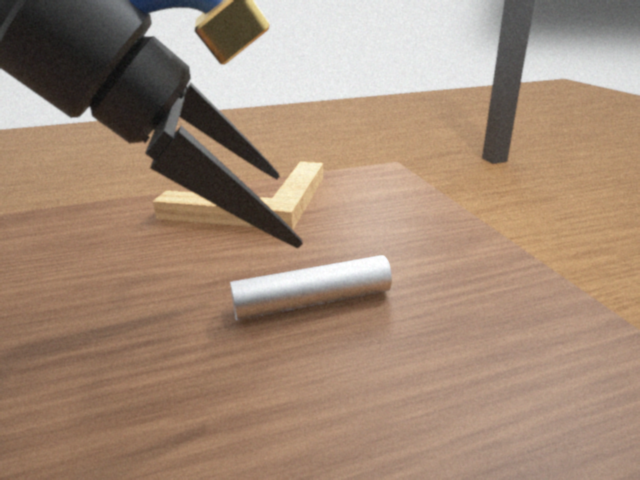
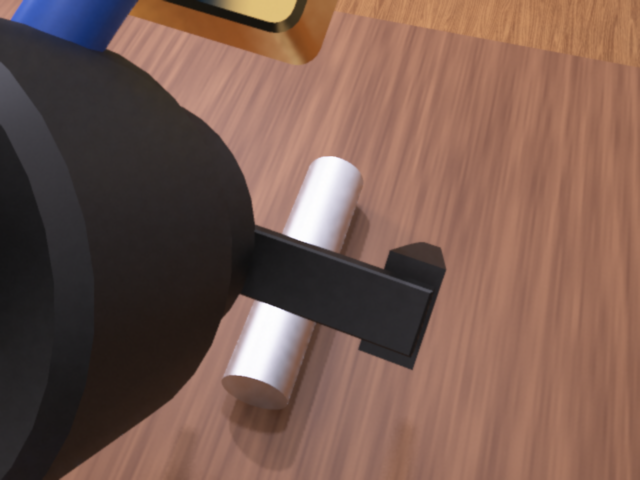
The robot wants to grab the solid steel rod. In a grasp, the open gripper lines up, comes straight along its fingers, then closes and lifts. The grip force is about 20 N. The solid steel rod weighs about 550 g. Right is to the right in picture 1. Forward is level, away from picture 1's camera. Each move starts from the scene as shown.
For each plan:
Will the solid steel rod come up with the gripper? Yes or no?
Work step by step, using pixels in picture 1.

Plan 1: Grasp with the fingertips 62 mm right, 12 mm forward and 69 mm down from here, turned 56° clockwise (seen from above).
Open fingertips: (324, 310) and (414, 254)
Their height above the table: 12 mm
Way in: clear.
The fingers overlap it by 24 mm from their tips.
They meet a corner or a slope.
That's too steep for friction to hold.
Answer: No

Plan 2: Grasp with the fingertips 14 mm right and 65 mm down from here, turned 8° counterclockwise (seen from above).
Open fingertips: (291, 251) and (337, 327)
Their height above the table: 17 mm
Way in: clear.
The fingers overlap it by 17 mm from their tips.
Width at the pads: 27 mm
Once gripped, the pads press on it about 5° from head-on.
Weight: about 550 g
Center of mass: (311, 286)
The pads can hold that.
Answer: Yes

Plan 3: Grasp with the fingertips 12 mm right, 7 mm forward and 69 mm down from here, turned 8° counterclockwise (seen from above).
Open fingertips: (288, 252) and (333, 326)
Their height above the table: 12 mm
Way in: clear.
The fingers overlap it by 23 mm from their tips.
Width at the pads: 27 mm
Once gripped, the pads press on it head-on.
Weight: about 550 g
Center of mass: (311, 286)
The pads can hold that.
Answer: Yes
